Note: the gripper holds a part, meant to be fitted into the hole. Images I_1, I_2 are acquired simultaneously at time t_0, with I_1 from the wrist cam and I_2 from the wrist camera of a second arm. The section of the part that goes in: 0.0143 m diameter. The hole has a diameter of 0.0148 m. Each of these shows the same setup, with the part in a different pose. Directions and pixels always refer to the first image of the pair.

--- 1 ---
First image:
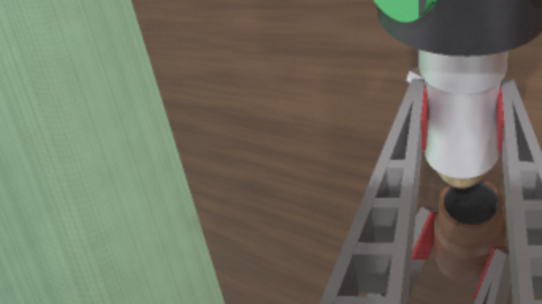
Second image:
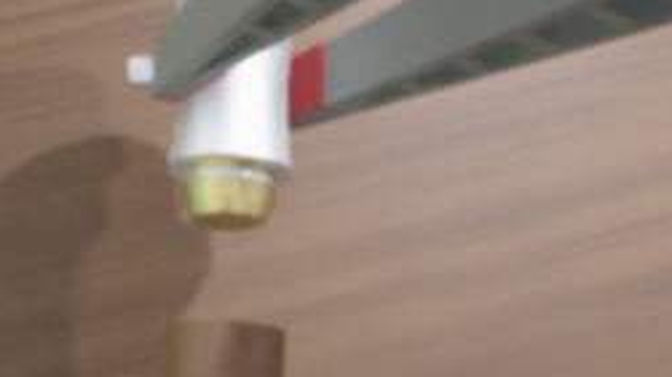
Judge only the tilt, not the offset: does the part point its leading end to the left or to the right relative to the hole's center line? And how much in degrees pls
1° right
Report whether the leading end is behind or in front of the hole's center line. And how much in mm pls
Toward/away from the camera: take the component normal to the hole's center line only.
3.4 mm in front
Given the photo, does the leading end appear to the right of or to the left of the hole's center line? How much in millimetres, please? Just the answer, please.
2.9 mm left

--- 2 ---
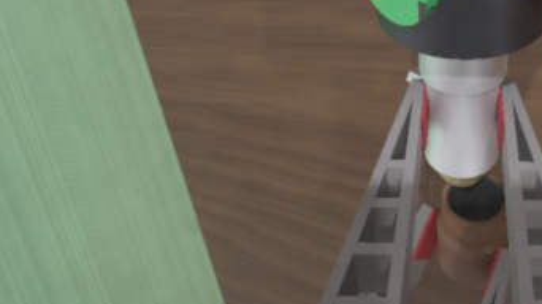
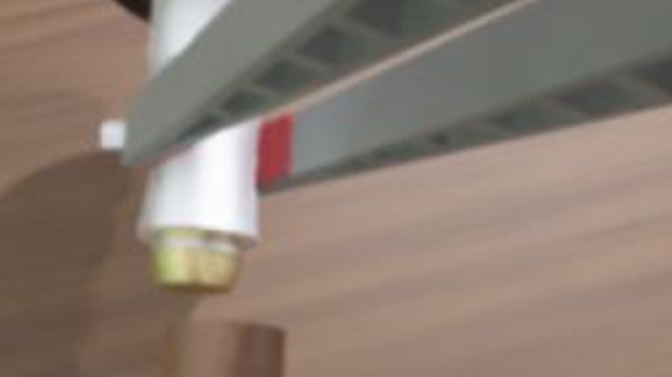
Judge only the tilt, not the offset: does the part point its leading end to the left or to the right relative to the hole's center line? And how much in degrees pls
0°
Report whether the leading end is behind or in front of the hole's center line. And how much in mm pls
3.6 mm behind
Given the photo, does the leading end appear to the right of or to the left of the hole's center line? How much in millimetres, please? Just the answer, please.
4.0 mm left

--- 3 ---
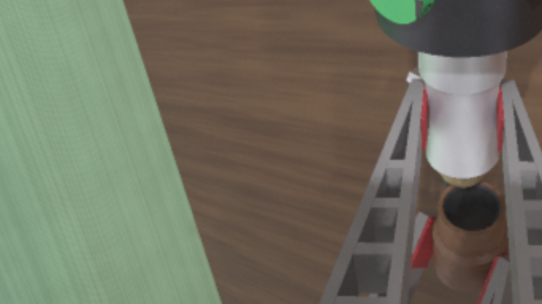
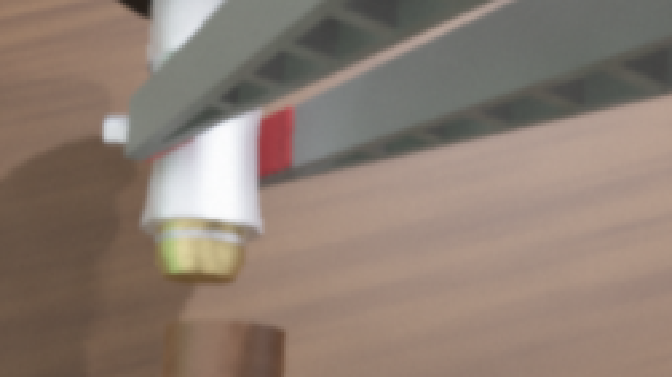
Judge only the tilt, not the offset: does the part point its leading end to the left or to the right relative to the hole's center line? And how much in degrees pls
1° right
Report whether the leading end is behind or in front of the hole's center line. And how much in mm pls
4.7 mm behind
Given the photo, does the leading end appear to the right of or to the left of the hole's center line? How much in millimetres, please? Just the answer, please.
2.6 mm left

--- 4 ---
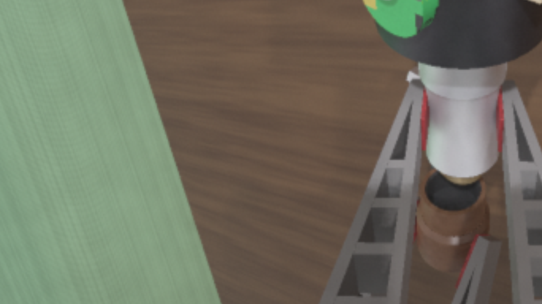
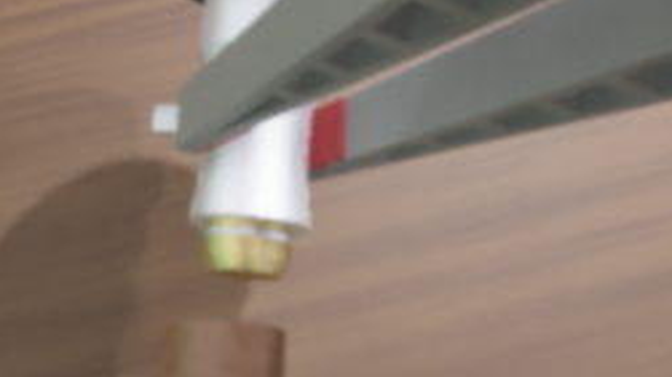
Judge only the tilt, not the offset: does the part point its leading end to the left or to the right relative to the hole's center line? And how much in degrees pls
1° right
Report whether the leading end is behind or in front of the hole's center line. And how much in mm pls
0.6 mm in front
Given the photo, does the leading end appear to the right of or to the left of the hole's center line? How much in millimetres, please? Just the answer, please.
2.6 mm right

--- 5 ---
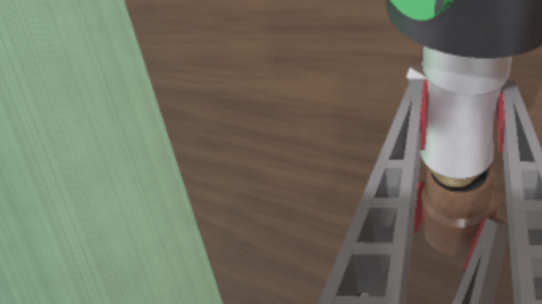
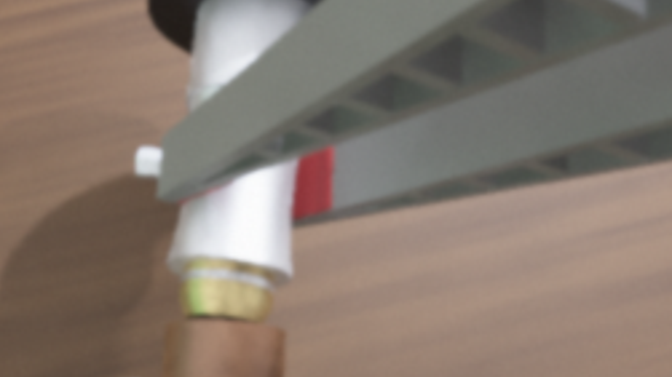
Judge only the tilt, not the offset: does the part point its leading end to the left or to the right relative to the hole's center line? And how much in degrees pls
4° left
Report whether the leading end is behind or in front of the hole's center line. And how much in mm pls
1.2 mm in front
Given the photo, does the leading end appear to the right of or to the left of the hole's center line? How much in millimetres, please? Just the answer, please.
1.4 mm left

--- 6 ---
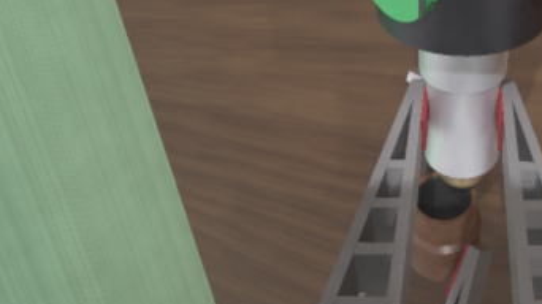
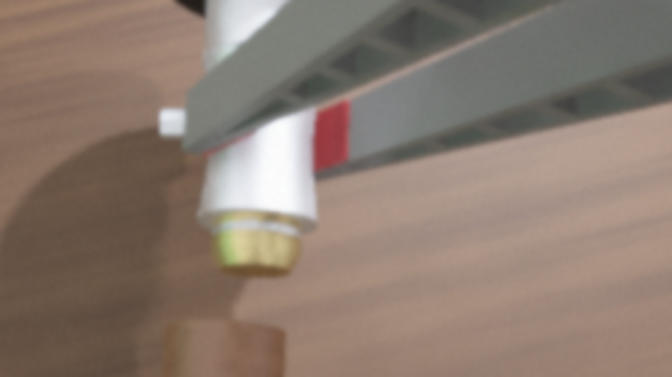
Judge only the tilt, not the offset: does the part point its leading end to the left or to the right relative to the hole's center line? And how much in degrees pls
0°
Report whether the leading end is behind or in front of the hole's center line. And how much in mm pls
0.1 mm in front
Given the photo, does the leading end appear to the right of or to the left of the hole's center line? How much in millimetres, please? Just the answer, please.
5.0 mm right
